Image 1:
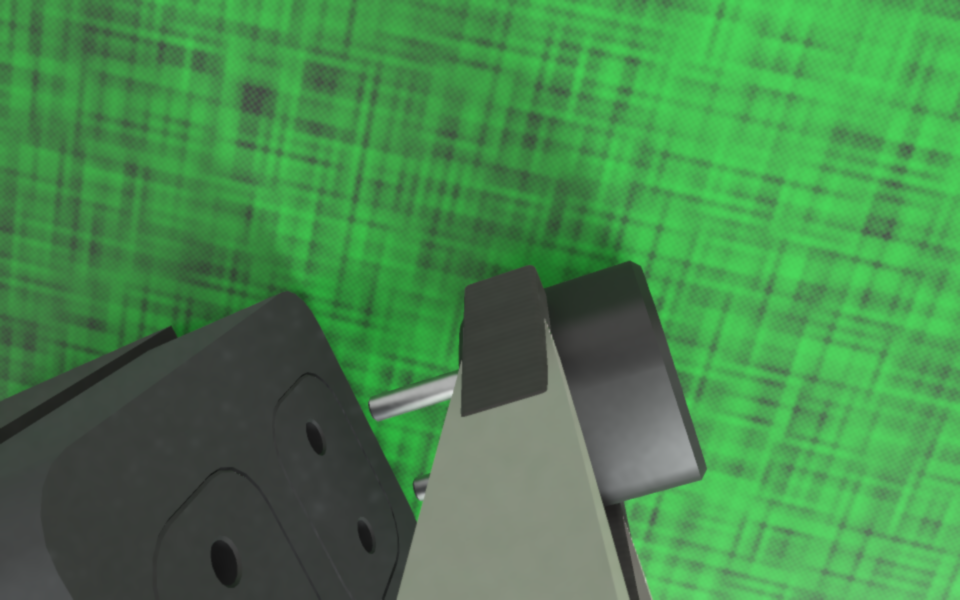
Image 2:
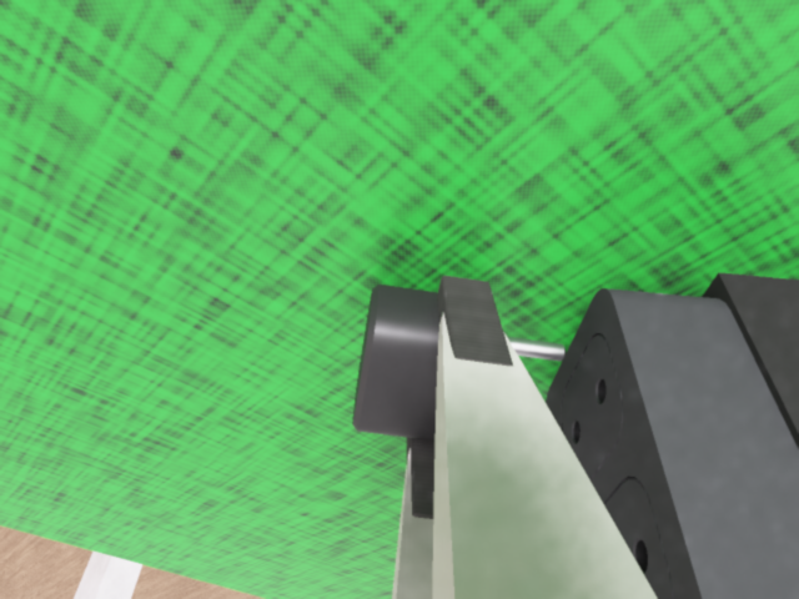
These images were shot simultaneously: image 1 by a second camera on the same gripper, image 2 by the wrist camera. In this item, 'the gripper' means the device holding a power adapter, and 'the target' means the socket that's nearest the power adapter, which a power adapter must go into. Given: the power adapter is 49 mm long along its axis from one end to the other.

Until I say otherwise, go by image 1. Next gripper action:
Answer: Swing the power adapter's tail end 4° toward the top of the picture, pivoting on its tip. Roll it 17° clockwise, as seen from its tail end. Move the power adapter 2.4 mm toward the bottom of the picture and 7.6 mm to the near side. Then guide it straight in.
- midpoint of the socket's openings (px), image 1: [341, 486]
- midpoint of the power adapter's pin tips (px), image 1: [395, 451]
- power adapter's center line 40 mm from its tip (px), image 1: [618, 384]
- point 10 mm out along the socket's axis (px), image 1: [395, 466]
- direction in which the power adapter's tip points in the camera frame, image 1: [-0.94, 0.31, 0.18]
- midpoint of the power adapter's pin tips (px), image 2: [551, 382]
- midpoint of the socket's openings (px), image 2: [587, 412]
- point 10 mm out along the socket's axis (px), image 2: [548, 408]
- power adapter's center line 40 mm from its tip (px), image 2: [398, 361]
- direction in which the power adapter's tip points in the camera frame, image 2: [0.99, 0.14, 0.08]
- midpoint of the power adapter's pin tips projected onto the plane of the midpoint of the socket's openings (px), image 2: [582, 385]
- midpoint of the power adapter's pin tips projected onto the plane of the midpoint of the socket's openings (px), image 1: [354, 466]
